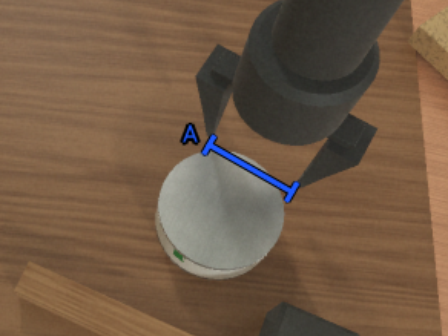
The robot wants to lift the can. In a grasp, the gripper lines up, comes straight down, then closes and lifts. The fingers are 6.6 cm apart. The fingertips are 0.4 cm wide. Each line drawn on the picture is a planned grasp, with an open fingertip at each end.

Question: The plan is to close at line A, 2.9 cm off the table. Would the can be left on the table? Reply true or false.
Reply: true
